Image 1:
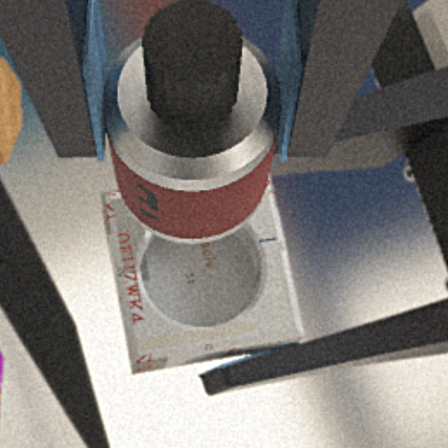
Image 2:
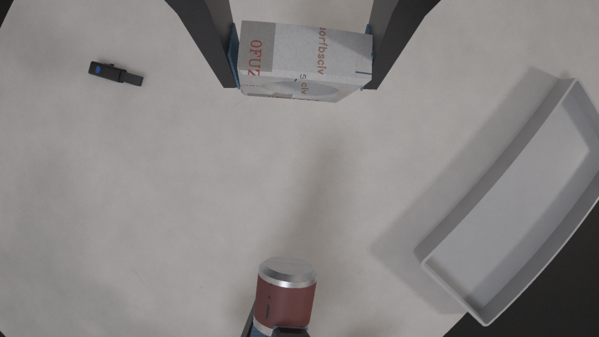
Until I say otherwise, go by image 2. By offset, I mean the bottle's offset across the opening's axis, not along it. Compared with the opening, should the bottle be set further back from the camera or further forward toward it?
Further forward
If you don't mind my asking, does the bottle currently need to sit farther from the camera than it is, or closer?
closer
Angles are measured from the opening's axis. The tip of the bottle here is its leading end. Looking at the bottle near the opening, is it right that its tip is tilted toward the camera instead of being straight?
Yes
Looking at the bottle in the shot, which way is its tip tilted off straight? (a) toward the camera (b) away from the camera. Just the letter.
a
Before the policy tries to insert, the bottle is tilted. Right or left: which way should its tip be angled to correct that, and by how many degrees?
Left, 4 degrees
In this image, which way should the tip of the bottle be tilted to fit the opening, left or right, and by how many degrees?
Left, 4 degrees
